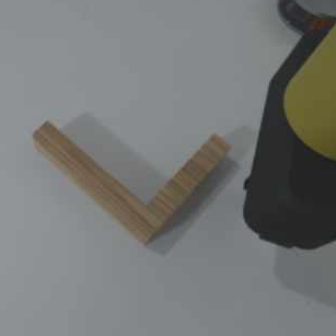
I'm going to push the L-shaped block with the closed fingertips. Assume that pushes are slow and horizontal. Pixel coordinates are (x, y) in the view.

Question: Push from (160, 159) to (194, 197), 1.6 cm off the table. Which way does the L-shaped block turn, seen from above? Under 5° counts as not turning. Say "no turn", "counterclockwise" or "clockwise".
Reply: clockwise
